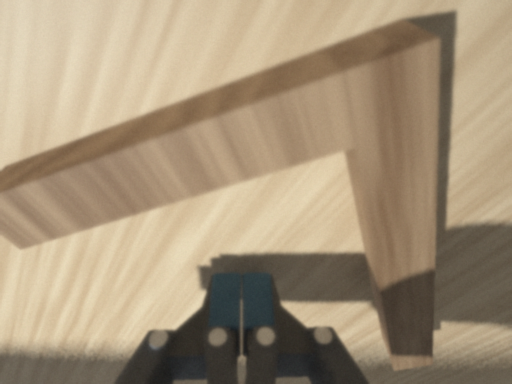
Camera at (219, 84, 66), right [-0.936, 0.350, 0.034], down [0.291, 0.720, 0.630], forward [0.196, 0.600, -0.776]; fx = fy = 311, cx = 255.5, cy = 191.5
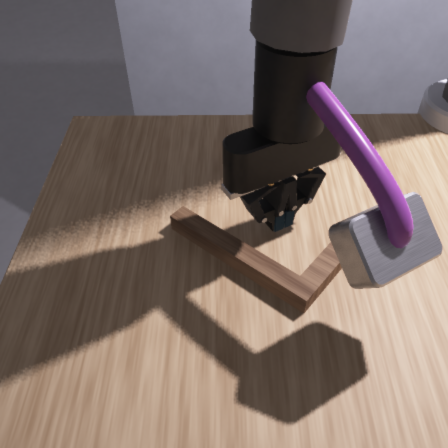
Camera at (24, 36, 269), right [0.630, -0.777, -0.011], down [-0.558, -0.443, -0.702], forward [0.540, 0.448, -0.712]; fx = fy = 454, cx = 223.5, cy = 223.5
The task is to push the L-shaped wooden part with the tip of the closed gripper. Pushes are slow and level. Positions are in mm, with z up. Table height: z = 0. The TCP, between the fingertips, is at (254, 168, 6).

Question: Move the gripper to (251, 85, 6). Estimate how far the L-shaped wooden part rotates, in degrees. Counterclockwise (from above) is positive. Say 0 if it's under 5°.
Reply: -23

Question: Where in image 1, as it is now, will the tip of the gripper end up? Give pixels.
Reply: (73, 26)

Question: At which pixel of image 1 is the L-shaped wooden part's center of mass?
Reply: (321, 227)

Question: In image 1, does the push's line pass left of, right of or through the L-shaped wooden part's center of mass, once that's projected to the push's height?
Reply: Left of it
